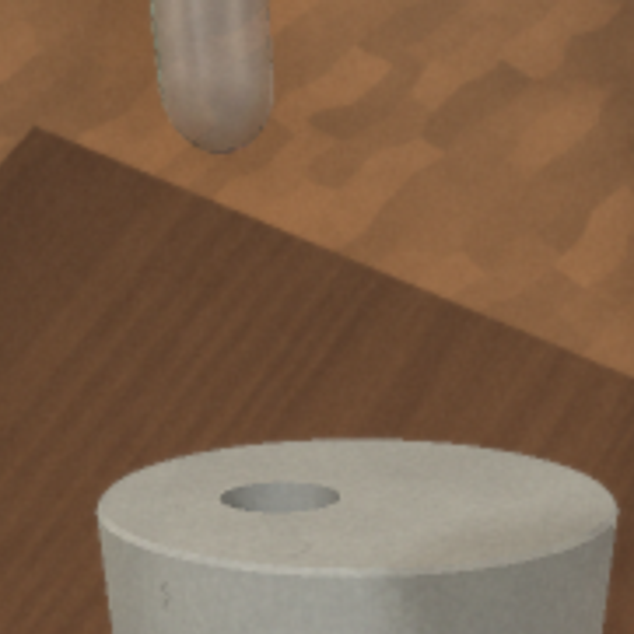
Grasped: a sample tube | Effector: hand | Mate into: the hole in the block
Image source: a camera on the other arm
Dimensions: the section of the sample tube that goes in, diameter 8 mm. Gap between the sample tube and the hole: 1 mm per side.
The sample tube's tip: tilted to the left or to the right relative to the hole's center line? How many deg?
2° right
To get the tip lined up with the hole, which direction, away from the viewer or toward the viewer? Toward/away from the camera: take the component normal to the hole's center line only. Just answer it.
toward
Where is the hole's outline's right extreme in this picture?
(340, 495)
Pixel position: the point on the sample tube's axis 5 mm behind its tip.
(215, 66)
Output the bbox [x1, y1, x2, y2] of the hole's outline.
[219, 482, 340, 512]
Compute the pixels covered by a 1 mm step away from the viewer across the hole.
3.1
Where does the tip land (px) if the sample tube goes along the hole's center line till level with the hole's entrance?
(241, 490)
